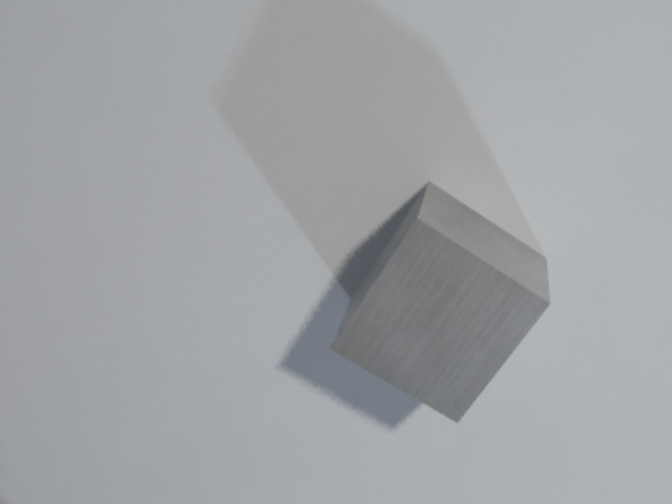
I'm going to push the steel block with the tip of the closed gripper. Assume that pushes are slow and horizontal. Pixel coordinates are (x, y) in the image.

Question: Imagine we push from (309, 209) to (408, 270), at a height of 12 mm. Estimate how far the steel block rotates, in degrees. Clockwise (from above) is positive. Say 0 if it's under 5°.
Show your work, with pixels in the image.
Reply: In the image, it goes mostly right.
The center of mass is at (443, 301). Projected to the push's height, it's at (445, 292).
The push's line passes through the center of mass.
Pushing right, through the center of mass, slides it with almost no turn.
Answer: 0
